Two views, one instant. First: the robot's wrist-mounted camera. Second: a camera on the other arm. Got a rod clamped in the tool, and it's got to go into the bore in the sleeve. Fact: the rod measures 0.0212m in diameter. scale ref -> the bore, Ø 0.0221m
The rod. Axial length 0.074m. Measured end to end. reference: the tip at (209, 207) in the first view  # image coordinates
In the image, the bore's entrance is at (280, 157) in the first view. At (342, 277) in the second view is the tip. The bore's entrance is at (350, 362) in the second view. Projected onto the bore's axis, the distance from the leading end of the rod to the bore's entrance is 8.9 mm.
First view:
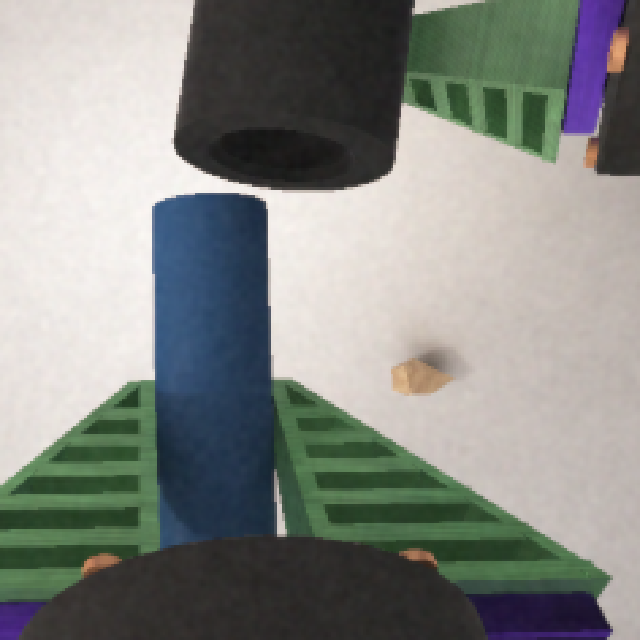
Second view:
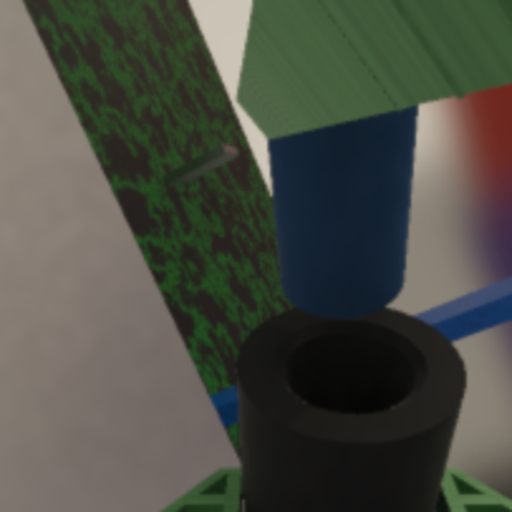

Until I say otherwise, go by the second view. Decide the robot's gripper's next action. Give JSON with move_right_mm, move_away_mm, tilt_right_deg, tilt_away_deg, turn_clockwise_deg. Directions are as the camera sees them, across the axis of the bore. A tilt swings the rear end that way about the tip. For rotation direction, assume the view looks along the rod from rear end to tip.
{"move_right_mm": 2.6, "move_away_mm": -12.4, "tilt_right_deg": 4, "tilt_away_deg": 9, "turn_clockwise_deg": 0}
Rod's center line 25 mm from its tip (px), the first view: (212, 343)
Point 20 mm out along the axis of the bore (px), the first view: (264, 269)
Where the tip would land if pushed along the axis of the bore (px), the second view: (338, 320)
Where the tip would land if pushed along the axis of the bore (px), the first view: (216, 160)
